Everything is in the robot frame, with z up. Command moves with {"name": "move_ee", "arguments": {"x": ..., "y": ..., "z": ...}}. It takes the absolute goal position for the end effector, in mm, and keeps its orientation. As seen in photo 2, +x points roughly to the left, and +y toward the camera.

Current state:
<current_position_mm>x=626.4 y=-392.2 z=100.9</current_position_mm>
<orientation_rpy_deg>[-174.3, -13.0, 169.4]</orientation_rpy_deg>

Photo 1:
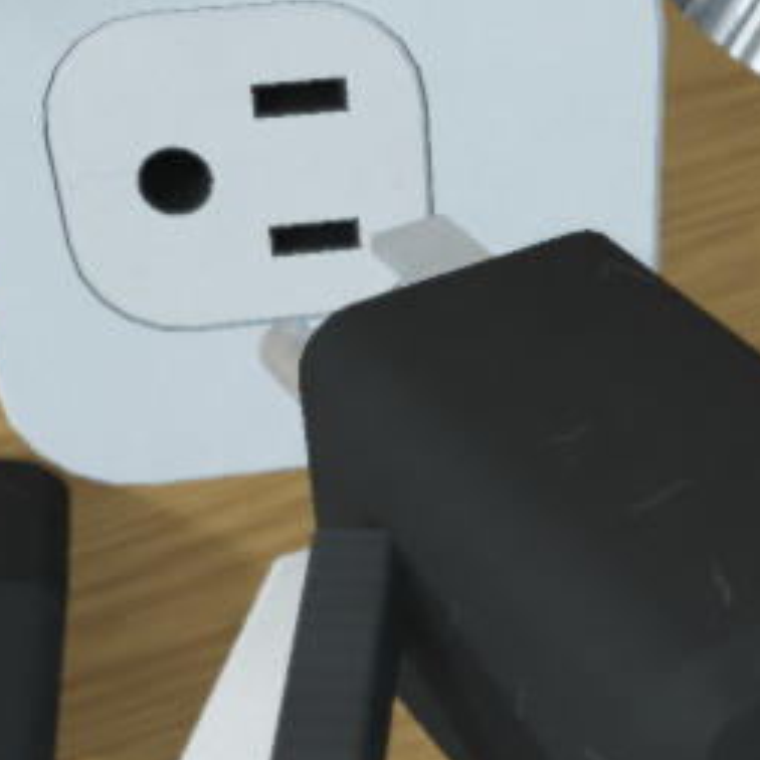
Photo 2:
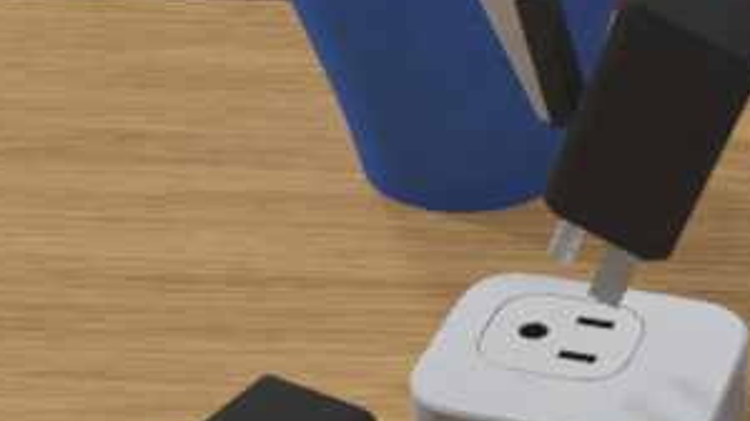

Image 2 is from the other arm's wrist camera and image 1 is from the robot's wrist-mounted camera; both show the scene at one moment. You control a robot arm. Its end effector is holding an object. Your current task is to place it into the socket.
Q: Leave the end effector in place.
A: {"name": "move_ee", "arguments": {"x": 626.4, "y": -392.2, "z": 100.9}}
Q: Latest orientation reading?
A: [-174.3, -13.0, 169.4]
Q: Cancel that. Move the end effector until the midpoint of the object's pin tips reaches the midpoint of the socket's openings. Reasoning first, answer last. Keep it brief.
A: Now at x=626.4 y=-392.2 z=100.9
Move by x=5.7 y=-5.4 z=-18.3
x: 626.4 + 5.7 = 632.1
y: -392.2 - 5.4 = -397.6
z: 100.9 - 18.3 = 82.6
Final answer: {"name": "move_ee", "arguments": {"x": 632.1, "y": -397.6, "z": 82.6}}
